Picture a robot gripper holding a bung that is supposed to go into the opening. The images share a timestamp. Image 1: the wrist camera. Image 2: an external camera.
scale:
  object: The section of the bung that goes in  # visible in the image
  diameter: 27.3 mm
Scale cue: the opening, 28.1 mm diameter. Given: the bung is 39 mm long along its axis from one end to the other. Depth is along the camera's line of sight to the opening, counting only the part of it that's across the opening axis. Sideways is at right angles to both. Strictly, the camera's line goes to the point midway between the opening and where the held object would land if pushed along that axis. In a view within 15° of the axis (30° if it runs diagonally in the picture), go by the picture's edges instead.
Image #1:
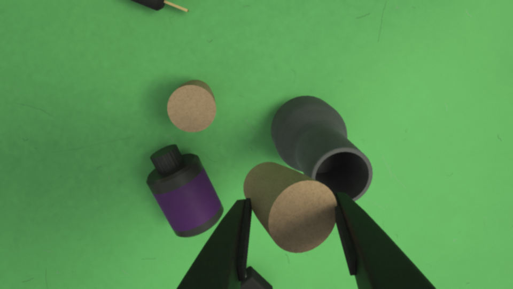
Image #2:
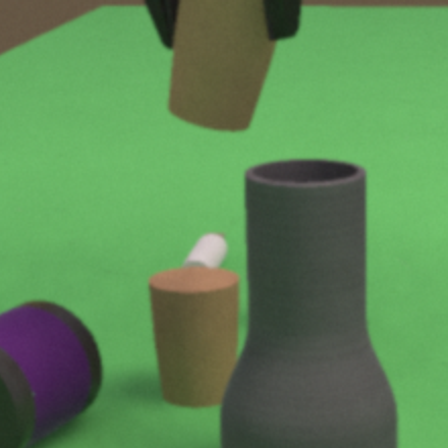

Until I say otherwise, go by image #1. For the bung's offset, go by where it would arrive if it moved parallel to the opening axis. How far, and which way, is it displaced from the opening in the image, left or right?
34.6 mm left
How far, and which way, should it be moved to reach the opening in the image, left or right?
34.6 mm right
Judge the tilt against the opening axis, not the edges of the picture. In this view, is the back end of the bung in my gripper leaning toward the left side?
No
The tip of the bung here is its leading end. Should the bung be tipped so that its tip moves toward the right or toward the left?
Its tip should move toward the right.
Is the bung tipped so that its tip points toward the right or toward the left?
Its tip points toward the left.
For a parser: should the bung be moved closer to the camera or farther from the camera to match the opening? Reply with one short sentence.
It should be moved farther from the camera.
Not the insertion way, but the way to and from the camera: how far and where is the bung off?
20.1 mm too close to the camera
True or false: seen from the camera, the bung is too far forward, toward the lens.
True
